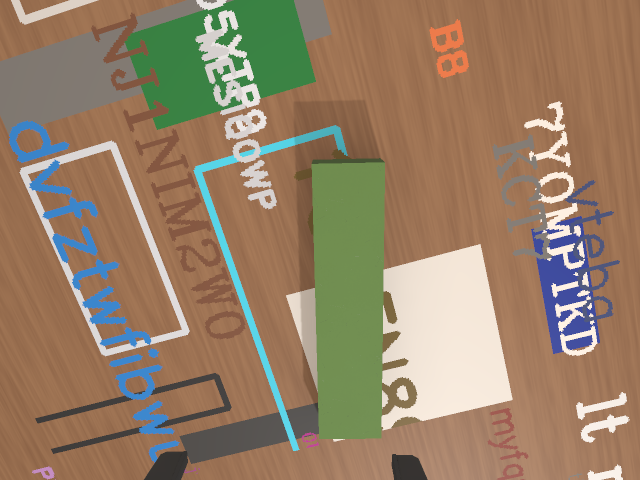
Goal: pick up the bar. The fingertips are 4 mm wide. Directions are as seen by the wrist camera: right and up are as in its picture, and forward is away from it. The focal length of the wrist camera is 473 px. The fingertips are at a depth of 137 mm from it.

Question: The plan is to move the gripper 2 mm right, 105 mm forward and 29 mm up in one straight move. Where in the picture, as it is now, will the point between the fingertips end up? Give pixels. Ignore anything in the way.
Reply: [305, 306]

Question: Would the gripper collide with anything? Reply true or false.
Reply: true
